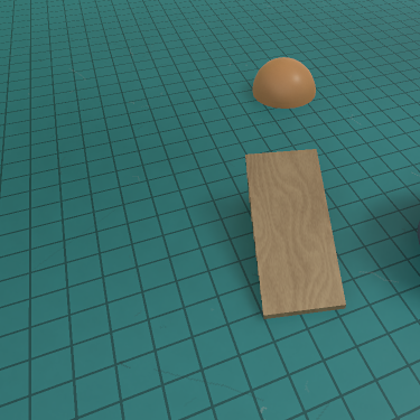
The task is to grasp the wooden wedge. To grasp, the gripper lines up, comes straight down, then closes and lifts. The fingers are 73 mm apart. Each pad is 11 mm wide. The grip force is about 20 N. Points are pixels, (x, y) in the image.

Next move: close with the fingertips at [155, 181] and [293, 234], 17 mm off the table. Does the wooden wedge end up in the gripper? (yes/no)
no
